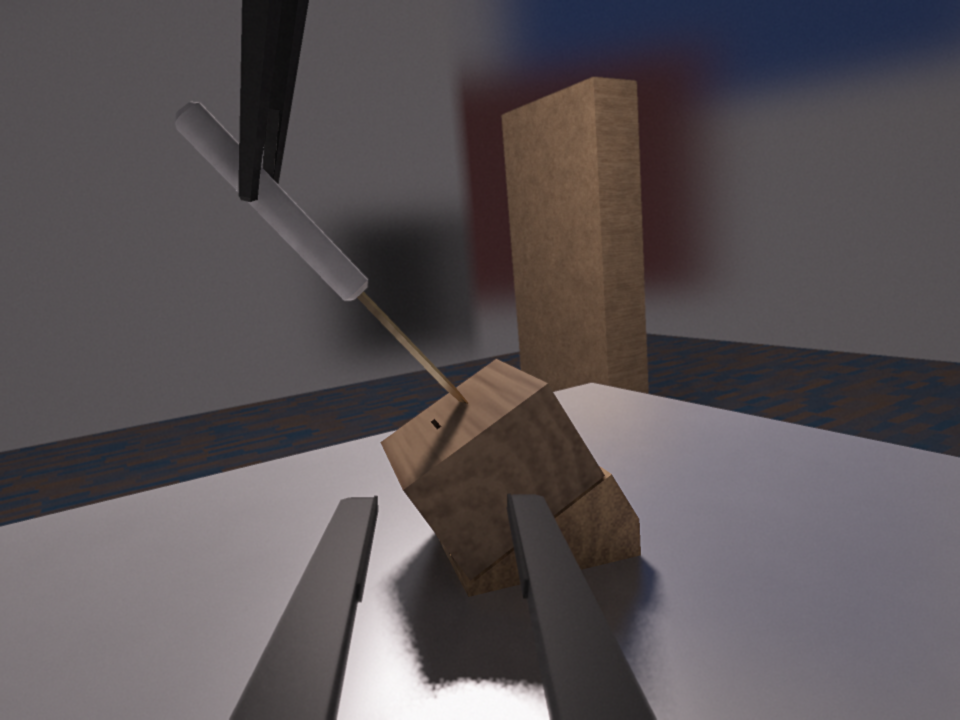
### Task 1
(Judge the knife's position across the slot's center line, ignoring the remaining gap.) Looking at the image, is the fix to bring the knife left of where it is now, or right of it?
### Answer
The fix is to bring it left.
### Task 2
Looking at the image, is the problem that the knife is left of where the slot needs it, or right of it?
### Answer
It's right of it.
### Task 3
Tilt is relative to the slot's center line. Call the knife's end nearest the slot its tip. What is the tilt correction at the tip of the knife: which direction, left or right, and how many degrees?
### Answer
Left, 9°
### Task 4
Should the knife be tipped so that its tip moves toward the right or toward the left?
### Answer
Its tip should move toward the left.
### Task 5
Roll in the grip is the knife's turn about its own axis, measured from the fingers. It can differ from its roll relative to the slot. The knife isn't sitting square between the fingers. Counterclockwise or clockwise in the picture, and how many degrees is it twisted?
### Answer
Counterclockwise, 29°
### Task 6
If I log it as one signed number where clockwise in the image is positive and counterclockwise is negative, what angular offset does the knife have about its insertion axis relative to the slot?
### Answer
-9°
